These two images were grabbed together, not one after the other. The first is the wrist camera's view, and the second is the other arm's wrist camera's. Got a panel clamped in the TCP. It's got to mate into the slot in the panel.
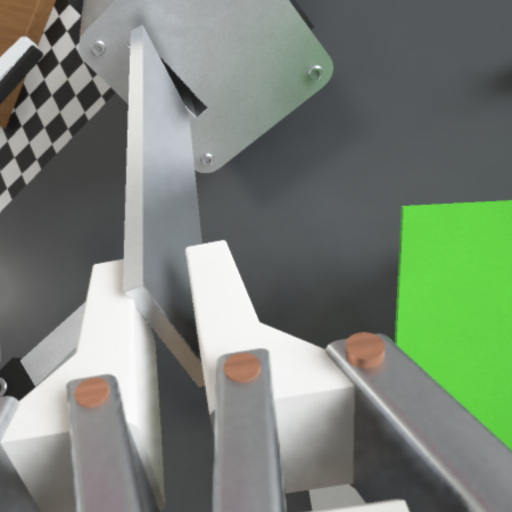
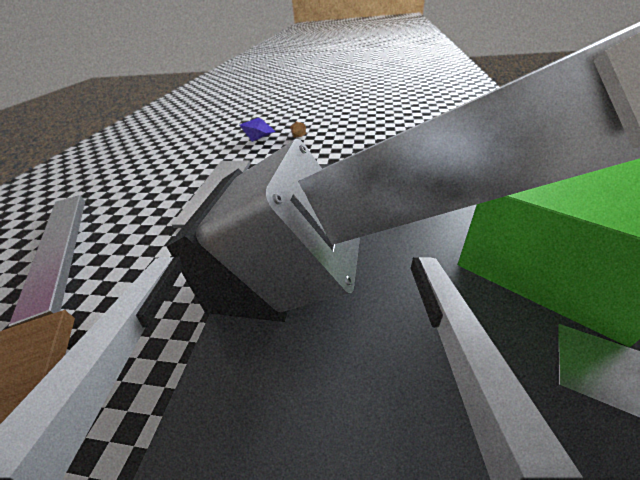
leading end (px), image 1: x=161, y=73
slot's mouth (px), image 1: x=169, y=78
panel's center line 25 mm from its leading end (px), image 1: x=163, y=121
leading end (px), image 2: x=317, y=212
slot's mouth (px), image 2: x=314, y=224
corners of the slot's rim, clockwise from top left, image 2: x=293, y=194, x=334, y=244, x=333, y=251, x=290, y=200
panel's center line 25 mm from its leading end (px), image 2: x=374, y=191
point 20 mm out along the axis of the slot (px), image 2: x=356, y=205
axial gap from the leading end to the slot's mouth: 4 mm
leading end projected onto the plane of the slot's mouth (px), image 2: x=308, y=216
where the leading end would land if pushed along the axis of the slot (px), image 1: x=160, y=67
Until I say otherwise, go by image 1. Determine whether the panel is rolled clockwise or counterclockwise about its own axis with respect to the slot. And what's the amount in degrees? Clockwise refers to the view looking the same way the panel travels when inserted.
clockwise, 15 degrees
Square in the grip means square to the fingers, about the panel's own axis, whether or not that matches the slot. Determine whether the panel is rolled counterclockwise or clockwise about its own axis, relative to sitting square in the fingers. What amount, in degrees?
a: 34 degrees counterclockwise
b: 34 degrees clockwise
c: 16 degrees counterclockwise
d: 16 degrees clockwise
c
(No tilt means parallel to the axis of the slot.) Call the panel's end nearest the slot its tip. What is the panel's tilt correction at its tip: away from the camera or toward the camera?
The tip needs 4° away from the camera.
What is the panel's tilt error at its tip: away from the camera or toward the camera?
The tip is off by 4° toward the camera.
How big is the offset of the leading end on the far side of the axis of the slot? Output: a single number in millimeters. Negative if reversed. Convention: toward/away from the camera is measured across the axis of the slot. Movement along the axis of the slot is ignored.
-4
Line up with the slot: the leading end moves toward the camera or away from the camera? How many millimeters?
away, 4 mm
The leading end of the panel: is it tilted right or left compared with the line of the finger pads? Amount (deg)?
right, 3 degrees
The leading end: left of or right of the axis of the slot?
left
